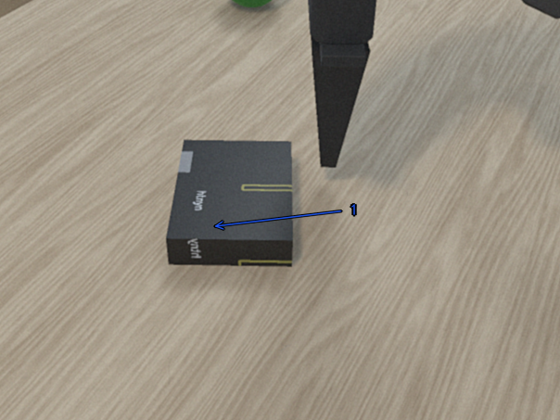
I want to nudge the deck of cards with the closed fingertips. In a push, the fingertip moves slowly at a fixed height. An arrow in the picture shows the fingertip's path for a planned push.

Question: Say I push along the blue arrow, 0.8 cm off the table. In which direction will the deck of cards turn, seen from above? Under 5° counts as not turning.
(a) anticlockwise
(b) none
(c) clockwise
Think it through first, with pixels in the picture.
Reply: The push goes from (341, 211) to (215, 226).
In the picture, it goes mostly left.
The center of mass is at (234, 198).
The push's line passes below the center of mass.
Pushing left, below the center of mass, turns it clockwise.
Answer: c
